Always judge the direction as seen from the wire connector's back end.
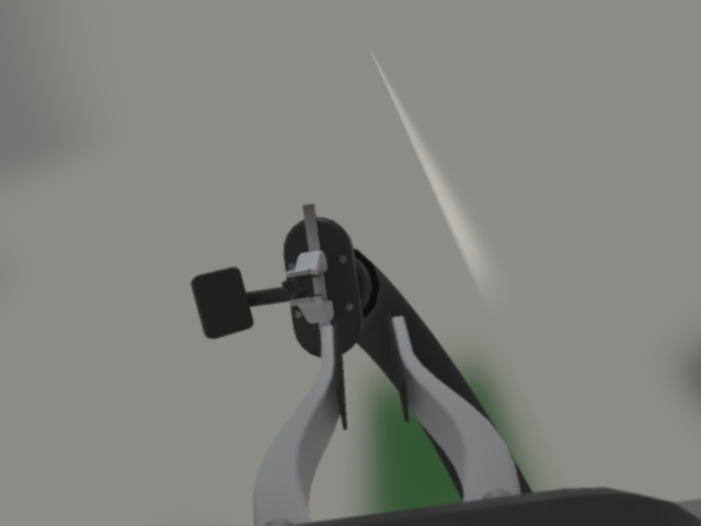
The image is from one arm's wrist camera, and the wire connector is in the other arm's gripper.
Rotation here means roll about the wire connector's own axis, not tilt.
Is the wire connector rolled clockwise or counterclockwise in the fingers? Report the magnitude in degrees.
19° clockwise
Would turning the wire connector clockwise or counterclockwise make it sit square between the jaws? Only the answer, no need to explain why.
counterclockwise
